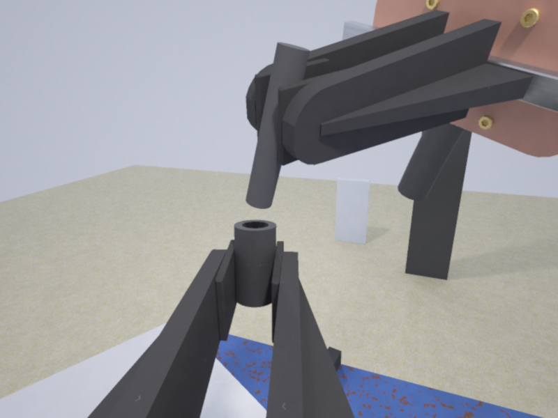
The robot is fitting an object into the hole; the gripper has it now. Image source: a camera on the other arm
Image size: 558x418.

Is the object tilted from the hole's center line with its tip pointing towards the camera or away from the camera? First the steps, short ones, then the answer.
If it were straight, the object would be seen about 79° from end-on
It's seen about 60° from end-on
Its rear end leans 79 - 60 = 19° towards the camera, so its tip points away from the camera
Answer: away
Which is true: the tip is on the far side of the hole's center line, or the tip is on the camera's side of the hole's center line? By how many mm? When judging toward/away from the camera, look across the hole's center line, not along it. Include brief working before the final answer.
Tip at (258, 201), hole at (255, 224)
Gap along the axis ≈ 7.4 mm
Pushed straight in, it lands at (258, 225)
Its miss has a component of 1.0 px towards the camera
Scale that way ≈ 0.85 px/mm
Offset = 1.0 / 0.85 = 1.2 mm
Answer: camera's side, 1.2 mm
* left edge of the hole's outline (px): (241, 224)
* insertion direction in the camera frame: [-0.01, 0.98, 0.21]
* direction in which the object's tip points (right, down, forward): [-0.22, 0.84, 0.50]
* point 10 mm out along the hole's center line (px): (255, 192)
